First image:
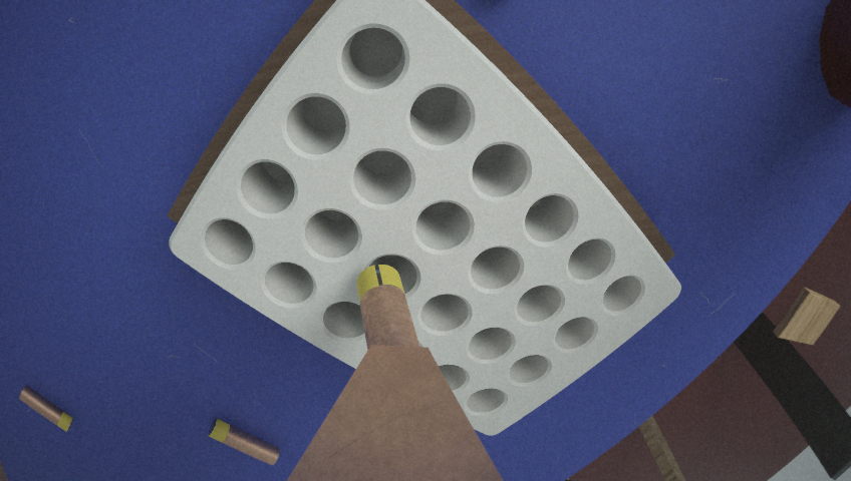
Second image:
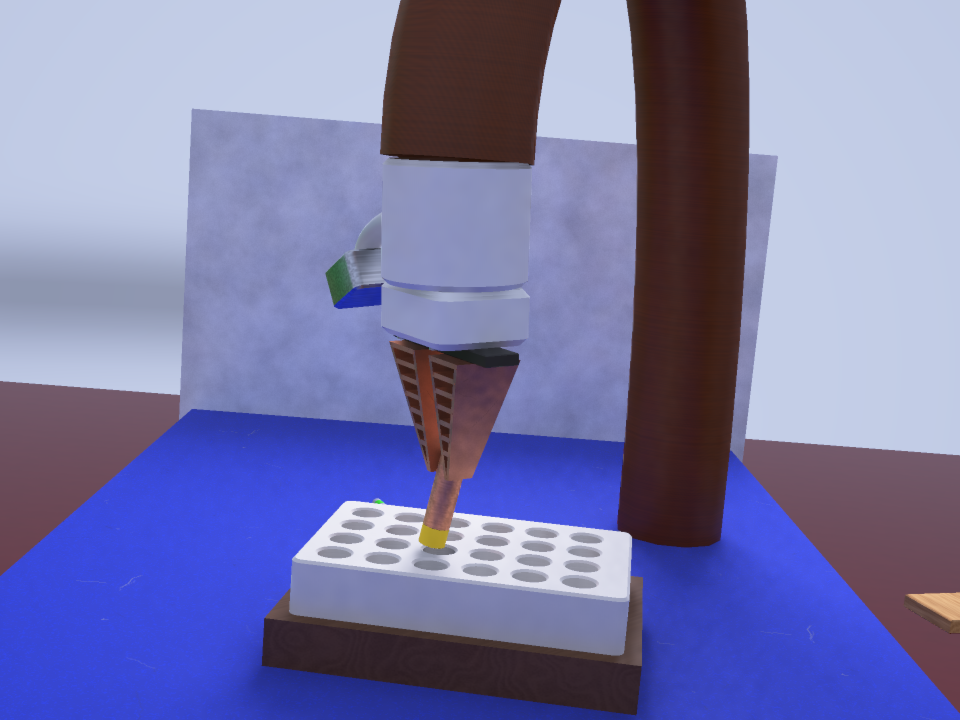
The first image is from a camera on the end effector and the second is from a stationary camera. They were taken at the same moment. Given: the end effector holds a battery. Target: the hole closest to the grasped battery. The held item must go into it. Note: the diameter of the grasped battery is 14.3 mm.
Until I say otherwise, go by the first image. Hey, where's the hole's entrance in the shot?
(391, 278)

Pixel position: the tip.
(378, 281)

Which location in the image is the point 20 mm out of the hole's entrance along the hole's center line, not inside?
(392, 317)

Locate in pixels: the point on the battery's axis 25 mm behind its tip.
(391, 337)

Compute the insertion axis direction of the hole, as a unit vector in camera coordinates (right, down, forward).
[-0.08, -0.50, 0.86]

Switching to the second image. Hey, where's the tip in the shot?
(431, 543)

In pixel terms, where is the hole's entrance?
(439, 549)

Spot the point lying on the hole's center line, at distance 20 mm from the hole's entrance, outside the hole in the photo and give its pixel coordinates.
(442, 512)

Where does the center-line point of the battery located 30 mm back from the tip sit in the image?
(445, 489)

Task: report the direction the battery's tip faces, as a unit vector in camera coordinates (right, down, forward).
[-0.25, 0.96, 0.15]

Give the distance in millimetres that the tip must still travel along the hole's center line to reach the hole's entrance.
2.9 mm

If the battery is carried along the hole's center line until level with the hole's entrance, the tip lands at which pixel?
(430, 549)

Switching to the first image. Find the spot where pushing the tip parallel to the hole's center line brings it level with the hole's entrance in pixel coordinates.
(378, 276)

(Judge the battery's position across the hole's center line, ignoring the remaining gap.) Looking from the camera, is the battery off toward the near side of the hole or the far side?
Near side

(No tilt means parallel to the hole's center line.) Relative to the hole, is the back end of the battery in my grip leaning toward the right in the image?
Yes

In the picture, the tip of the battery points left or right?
left

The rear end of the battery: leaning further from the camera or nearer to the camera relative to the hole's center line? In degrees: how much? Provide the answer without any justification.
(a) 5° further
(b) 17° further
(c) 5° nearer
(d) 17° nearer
a

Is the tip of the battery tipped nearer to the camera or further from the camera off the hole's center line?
nearer

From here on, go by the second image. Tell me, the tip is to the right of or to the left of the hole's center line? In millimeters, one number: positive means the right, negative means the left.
-4.3

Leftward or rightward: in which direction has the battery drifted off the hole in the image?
Leftward
